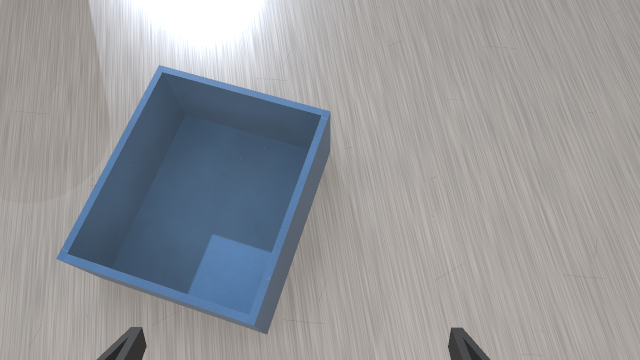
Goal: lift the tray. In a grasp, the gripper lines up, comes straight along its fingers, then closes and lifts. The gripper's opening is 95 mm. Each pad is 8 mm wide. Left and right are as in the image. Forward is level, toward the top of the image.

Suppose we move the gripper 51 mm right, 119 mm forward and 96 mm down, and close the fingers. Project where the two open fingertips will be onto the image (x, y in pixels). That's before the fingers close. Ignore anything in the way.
(316, 137) and (477, 137)

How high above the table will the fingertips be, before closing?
34 mm

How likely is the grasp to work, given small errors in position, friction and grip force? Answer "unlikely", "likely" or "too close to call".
unlikely

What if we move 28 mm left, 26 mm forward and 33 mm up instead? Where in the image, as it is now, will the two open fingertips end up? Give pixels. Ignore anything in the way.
(10, 227) and (362, 226)

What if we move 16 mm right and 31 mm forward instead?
(205, 241) and (489, 240)

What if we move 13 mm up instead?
(128, 333) and (459, 334)

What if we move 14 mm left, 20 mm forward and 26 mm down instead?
(139, 287) and (390, 287)

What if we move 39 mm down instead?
(180, 344) and (425, 344)

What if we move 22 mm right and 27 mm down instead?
(231, 342) and (494, 342)

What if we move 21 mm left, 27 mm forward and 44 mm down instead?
(140, 277) and (367, 277)
